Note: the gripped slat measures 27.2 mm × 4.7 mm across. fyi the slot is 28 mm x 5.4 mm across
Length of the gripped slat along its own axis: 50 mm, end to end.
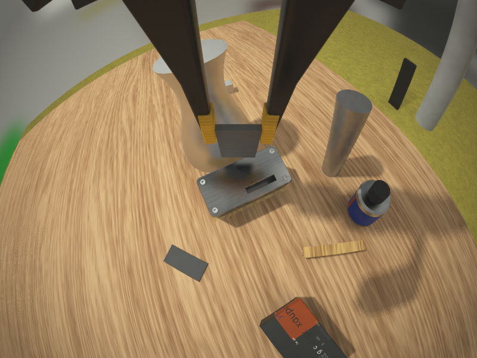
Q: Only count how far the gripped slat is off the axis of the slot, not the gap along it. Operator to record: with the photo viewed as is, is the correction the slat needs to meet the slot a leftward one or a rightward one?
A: Rightward
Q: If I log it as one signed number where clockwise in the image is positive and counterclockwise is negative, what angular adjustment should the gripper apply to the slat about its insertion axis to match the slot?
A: -24.9°
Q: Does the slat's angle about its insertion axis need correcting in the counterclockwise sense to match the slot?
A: Yes.
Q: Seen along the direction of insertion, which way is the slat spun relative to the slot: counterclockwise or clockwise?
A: It's spun clockwise.
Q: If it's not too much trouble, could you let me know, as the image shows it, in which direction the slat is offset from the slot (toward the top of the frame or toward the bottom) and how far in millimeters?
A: Toward the top of the frame, 21 mm
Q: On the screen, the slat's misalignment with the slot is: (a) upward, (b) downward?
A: (a) upward
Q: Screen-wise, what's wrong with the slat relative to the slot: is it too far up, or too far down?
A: It's too far up on the screen.
